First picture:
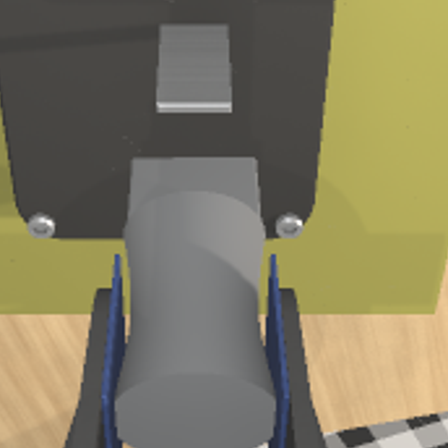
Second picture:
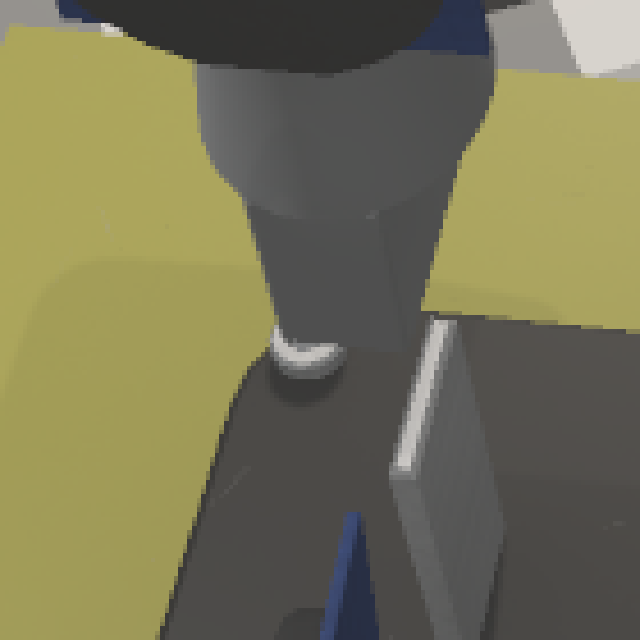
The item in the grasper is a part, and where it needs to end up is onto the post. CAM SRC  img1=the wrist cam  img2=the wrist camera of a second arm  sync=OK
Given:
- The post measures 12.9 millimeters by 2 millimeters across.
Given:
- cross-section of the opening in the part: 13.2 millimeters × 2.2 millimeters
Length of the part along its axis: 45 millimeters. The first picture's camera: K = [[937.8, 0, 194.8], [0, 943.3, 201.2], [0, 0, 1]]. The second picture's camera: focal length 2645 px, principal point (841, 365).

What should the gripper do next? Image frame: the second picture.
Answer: It's lined up and straight, so push it straight on.
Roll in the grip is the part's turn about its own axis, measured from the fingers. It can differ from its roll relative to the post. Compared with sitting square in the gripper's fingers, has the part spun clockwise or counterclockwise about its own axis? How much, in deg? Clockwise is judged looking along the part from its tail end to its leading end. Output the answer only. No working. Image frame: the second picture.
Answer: 0 deg
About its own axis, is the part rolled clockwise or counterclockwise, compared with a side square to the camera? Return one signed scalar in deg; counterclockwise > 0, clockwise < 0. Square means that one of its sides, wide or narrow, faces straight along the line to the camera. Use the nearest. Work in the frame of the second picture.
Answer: -23
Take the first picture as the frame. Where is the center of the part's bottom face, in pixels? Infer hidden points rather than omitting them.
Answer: (194, 177)
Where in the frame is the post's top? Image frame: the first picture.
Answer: (194, 110)
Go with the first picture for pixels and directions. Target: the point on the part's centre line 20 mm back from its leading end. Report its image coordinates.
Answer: (194, 267)
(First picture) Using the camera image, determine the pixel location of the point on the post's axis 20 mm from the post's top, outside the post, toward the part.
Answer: (193, 182)
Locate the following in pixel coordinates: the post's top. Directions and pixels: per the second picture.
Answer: (422, 393)
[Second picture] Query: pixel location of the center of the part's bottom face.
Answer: (379, 225)
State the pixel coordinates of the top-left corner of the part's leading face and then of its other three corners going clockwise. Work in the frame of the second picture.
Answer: (352, 101), (474, 114), (409, 357), (279, 342)
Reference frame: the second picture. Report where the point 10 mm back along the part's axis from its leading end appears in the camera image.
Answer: (356, 121)
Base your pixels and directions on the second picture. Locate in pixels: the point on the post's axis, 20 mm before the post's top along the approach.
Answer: (374, 211)
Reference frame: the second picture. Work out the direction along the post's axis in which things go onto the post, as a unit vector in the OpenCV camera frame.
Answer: [0.02, 0.56, 0.83]
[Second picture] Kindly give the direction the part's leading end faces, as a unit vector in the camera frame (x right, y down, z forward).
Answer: [-0.01, 0.57, 0.82]
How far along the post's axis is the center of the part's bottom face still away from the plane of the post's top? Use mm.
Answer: 18.6 mm
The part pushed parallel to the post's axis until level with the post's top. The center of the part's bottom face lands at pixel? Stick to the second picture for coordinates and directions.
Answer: (423, 392)
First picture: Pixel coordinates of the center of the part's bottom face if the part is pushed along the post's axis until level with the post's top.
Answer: (194, 110)
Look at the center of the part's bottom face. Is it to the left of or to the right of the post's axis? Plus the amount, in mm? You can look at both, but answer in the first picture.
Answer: 0.0 mm
